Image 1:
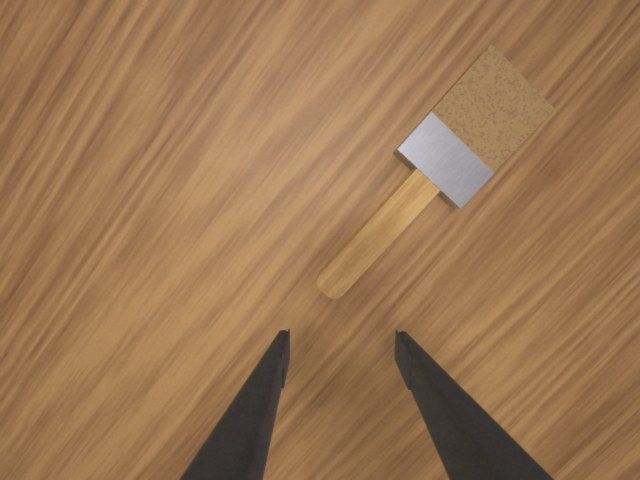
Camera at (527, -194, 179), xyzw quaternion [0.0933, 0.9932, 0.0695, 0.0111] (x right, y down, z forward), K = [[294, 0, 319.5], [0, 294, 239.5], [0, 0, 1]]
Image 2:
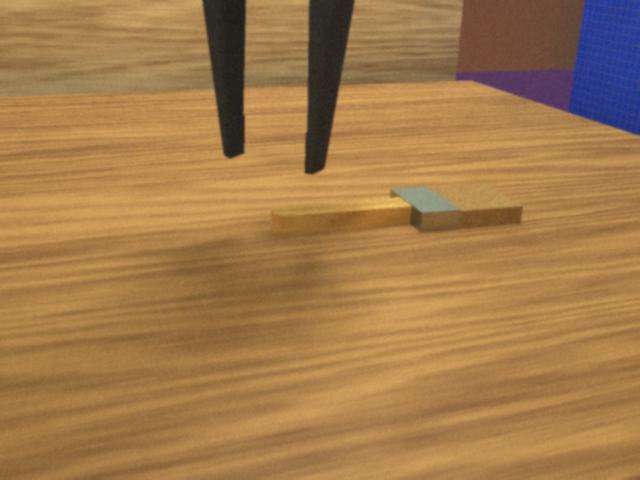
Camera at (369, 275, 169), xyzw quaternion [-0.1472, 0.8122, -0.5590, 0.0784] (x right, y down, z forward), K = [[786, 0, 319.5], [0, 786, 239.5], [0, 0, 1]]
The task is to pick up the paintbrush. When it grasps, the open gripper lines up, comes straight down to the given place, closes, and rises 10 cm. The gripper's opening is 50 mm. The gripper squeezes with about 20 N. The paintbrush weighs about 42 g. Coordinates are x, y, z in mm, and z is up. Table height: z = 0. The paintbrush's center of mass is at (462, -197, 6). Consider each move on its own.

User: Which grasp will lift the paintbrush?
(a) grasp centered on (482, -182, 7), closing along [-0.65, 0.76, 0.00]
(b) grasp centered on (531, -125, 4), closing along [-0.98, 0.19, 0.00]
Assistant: (a)

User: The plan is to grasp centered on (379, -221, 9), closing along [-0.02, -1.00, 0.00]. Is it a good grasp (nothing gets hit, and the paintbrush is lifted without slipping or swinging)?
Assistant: No

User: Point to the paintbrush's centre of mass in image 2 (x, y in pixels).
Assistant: (414, 209)

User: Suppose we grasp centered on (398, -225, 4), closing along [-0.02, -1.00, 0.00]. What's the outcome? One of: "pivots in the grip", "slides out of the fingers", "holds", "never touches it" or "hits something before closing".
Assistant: slides out of the fingers

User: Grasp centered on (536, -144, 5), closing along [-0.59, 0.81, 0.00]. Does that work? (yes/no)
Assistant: yes

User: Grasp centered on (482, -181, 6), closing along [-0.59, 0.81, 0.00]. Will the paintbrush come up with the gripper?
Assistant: Yes
